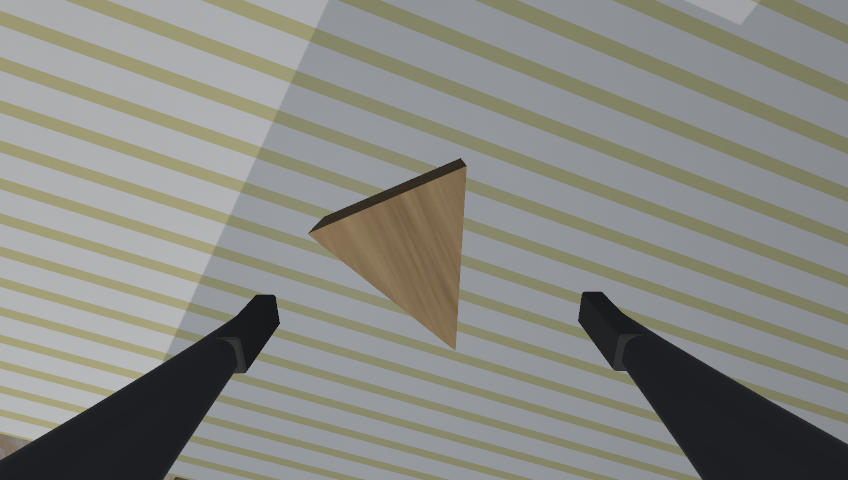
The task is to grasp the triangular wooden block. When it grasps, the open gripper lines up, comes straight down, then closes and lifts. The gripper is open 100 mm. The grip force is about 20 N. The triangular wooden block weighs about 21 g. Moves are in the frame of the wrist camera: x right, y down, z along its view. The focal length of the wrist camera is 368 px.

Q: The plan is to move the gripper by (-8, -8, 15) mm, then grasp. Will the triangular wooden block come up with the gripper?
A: Yes

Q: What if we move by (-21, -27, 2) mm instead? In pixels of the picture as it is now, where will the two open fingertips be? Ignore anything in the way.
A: (219, 229) and (514, 226)
